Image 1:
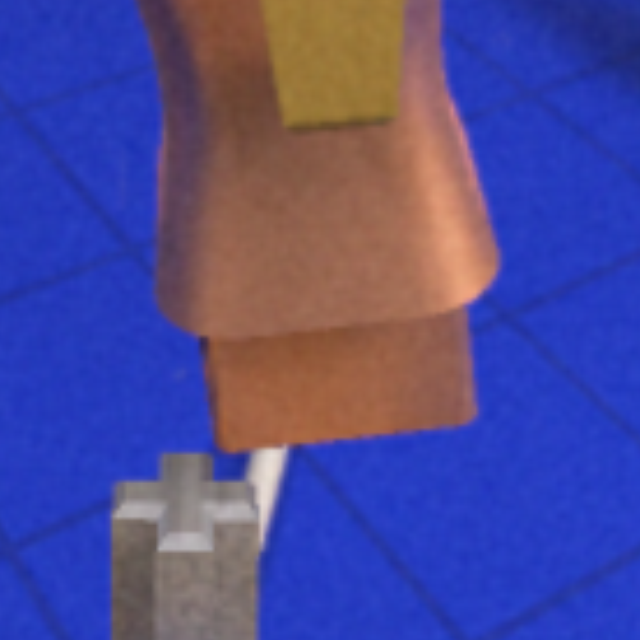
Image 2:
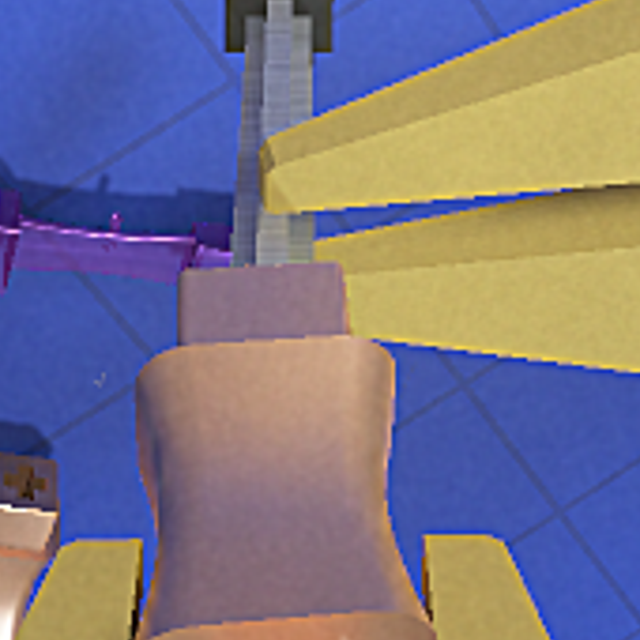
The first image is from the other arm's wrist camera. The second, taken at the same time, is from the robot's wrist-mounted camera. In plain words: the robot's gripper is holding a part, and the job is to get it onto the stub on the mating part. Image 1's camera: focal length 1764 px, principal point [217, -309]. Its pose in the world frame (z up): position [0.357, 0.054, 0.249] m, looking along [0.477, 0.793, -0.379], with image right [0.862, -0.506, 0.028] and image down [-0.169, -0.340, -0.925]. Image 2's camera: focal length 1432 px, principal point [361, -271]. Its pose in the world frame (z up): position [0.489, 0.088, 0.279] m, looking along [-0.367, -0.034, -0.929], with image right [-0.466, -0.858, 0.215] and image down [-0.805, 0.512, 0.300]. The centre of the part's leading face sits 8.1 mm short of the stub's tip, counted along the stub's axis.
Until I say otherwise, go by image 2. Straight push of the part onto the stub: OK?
No. Swing the part's back end 4.4° left and 8.1° towards the camera, pivoting on its leading end. Move the part 1.0 mm right and 8.5 mm away from the camera. Then slide it straight on.
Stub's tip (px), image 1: [185, 491]
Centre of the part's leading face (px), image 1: [336, 356]
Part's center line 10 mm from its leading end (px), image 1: [317, 204]
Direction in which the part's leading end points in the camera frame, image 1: [0.13, 0.95, 0.28]
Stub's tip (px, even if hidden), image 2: [270, 335]
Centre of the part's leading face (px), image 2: [260, 322]
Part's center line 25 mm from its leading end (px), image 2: [276, 601]
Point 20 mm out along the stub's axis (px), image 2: [265, 509]
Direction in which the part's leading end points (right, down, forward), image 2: [-0.11, -0.45, 0.89]
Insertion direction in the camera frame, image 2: [-0.04, -0.31, 0.95]
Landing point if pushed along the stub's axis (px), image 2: [262, 260]
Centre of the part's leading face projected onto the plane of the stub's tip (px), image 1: [332, 482]
